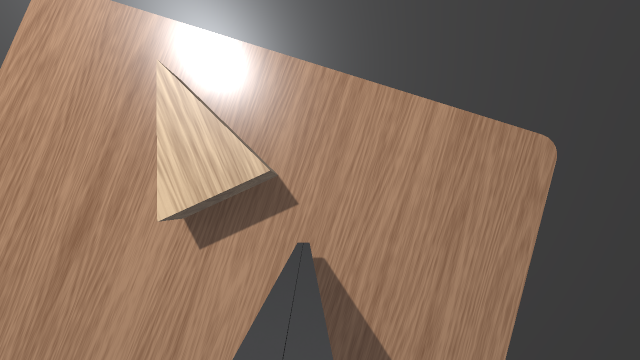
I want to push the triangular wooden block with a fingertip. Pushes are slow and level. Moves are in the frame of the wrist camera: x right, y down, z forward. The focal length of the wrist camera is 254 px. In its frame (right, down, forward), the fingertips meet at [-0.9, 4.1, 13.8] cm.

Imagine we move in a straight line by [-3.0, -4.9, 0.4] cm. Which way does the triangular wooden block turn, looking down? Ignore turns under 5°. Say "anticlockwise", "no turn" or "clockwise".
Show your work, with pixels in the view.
The push goes from [304, 255] to [251, 165].
In the view, it goes mostly up.
The center of mass is at [205, 153].
The push's line passes right of the center of mass.
Pushing up, right of the center of mass, turns it counterclockwise.
Answer: anticlockwise

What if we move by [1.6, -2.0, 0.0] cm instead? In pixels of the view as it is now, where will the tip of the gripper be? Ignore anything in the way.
[332, 218]

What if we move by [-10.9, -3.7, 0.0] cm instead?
[102, 187]
